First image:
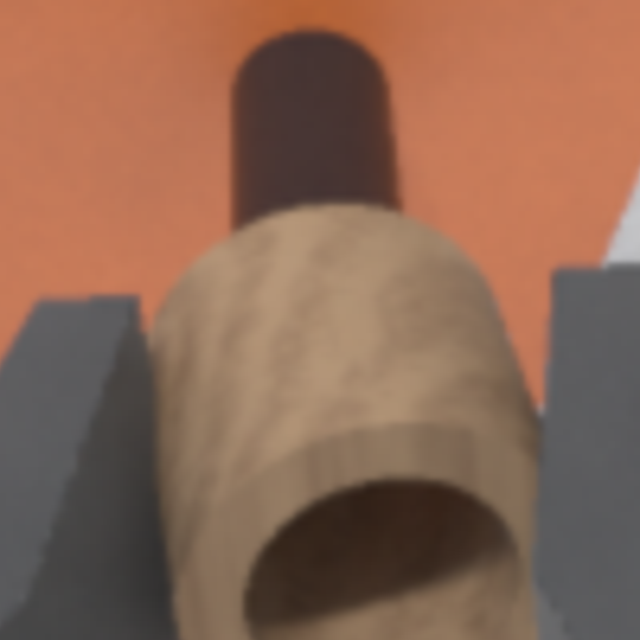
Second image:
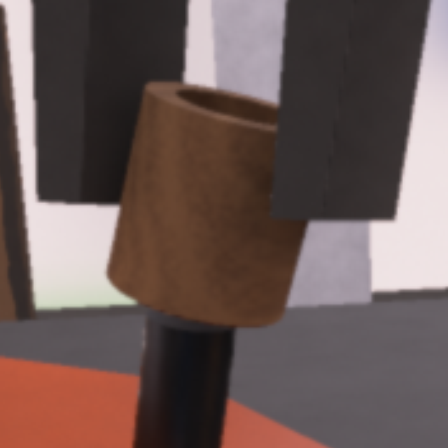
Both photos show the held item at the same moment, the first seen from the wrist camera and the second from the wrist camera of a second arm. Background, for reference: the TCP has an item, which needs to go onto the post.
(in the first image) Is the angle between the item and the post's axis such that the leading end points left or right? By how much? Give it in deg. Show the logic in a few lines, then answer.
Leading end at (324, 357)
10 mm back along its center line: (352, 467)
If it were straight, that would be at (331, 476)
The difference has a component of 22.0 px right
At about 19.89 px/mm, that's 22.0 / 19.89 = 1.1 mm
Its tail end leans asin(1.1 / 10) = 6° that way, so its leading end points left
=> 6° left
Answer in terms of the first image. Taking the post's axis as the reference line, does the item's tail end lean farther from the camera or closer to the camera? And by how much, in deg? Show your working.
If it were straight, the item would be seen about 37° from end-on
It's seen about 35° from end-on
Its tail end leans 37 - 35 = 2° closer to the camera, so its leading end points farther from the camera
=> 2° closer
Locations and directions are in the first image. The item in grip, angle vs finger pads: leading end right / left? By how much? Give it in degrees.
14° left
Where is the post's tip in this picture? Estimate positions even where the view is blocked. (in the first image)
(323, 329)
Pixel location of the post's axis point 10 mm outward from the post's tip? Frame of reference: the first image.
(329, 444)
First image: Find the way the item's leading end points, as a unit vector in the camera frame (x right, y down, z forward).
[-0.26, -0.49, 0.83]
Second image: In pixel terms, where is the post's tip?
(192, 317)
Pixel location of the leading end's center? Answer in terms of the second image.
(194, 294)
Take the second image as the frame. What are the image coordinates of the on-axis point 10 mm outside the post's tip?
(202, 225)
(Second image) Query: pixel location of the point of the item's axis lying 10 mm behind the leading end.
(216, 203)
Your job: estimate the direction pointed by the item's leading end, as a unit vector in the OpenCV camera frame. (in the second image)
[-0.22, 0.88, 0.41]
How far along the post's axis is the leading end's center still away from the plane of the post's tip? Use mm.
2.5 mm
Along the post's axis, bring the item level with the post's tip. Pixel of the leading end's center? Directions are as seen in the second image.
(191, 317)
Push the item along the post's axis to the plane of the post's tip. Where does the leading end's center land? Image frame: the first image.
(323, 329)
